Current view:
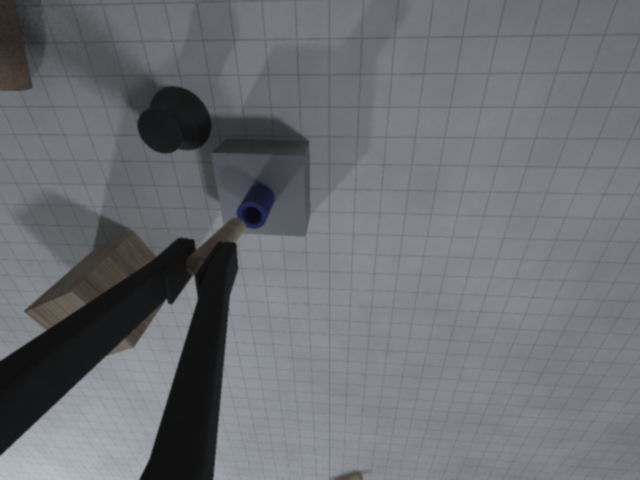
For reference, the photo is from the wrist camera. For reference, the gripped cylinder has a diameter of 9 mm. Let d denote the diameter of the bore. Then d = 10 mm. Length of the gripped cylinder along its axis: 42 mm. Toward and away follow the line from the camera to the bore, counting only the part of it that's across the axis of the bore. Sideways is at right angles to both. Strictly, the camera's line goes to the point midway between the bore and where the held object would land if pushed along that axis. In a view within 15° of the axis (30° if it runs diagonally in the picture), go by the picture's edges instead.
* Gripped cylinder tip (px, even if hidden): (237, 226)
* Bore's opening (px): (251, 215)
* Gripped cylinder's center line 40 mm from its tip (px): (198, 264)
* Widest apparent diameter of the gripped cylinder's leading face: 16 px
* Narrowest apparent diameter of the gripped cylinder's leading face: 14 px
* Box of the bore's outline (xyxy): [241, 206, 261, 224]
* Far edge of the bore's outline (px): (247, 222)
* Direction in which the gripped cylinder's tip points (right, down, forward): [0.14, -0.40, 0.91]

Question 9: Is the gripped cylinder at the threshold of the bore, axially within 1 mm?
No
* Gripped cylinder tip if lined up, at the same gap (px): (245, 228)
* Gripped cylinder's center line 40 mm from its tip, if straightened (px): (207, 278)
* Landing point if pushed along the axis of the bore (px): (244, 213)

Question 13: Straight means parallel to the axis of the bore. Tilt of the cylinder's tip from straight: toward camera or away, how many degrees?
Away, 5°

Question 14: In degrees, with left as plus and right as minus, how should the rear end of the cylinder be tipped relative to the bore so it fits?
-8°

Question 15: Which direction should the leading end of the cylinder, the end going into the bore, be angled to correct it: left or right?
left
